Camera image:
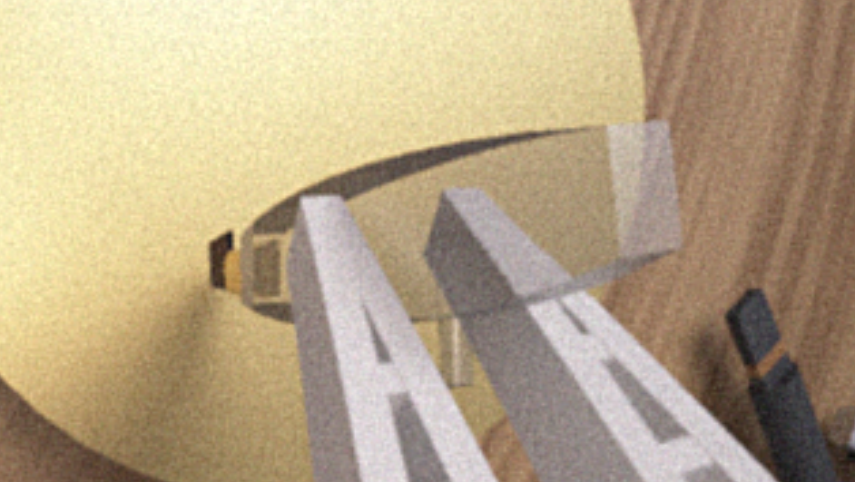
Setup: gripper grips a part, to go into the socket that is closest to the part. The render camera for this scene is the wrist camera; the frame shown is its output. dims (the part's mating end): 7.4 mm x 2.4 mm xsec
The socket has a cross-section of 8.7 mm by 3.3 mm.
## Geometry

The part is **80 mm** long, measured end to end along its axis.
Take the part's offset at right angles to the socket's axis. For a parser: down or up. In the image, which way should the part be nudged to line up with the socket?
up
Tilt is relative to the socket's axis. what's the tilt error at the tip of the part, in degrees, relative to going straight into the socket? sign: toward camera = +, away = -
+3°
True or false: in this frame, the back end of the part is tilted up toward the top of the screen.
True
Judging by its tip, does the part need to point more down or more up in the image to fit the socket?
up
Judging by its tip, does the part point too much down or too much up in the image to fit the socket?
down
